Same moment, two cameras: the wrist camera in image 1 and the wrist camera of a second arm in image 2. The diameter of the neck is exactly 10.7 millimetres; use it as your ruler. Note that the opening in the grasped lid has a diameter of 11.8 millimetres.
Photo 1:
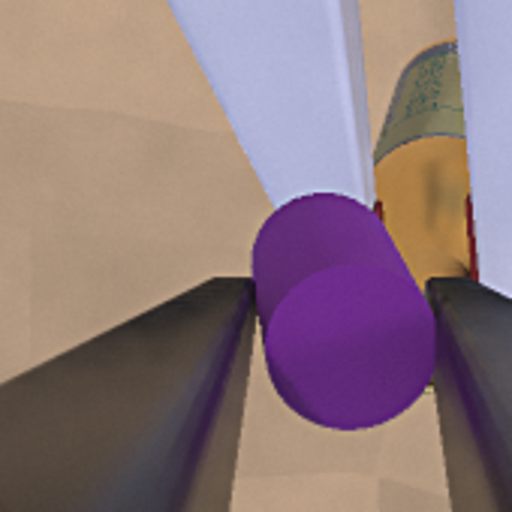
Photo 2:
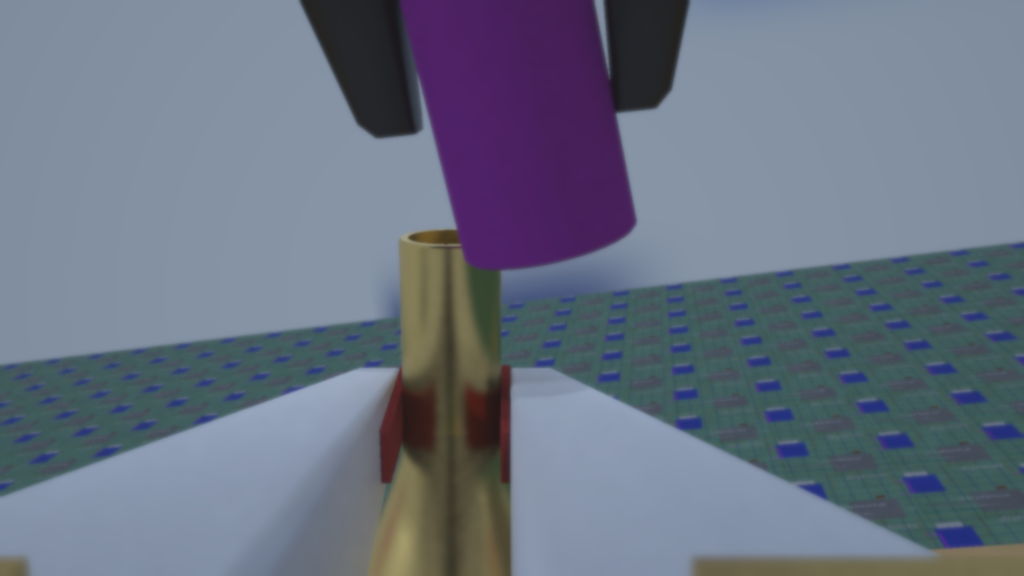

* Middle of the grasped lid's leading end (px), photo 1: (322, 261)
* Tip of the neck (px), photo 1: (422, 352)
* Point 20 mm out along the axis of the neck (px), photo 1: (411, 433)
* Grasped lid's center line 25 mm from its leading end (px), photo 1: (347, 333)
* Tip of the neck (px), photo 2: (449, 236)
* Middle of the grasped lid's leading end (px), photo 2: (550, 241)
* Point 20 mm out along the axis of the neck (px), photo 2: (447, 38)
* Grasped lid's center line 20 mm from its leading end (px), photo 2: (500, 17)
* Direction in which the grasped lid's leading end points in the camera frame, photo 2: [0.22, 0.93, 0.28]
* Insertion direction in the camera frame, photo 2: [0.00, 0.97, 0.24]
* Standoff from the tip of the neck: 1.9 mm
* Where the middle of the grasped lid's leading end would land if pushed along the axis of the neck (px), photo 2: (550, 261)
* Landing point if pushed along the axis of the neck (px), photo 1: (324, 256)
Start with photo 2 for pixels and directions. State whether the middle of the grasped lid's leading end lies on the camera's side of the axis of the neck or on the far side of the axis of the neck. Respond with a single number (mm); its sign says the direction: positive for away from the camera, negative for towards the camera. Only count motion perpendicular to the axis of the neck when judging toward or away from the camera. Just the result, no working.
-12.6
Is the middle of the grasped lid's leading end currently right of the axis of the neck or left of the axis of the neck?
Right
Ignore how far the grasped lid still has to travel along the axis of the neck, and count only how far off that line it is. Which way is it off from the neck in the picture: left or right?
Right
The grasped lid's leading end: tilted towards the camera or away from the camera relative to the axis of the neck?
Away
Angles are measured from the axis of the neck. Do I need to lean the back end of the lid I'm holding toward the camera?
No.
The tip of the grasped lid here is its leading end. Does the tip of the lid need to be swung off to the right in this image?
No.
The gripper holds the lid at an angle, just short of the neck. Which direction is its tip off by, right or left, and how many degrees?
Right, 13 degrees
